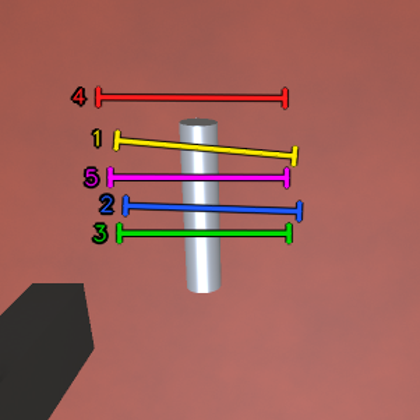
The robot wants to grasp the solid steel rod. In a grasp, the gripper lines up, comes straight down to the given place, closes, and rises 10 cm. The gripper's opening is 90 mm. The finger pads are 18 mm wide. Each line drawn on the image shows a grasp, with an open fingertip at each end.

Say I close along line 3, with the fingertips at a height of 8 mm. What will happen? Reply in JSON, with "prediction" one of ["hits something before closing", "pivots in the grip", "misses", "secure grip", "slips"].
{"prediction": "secure grip"}
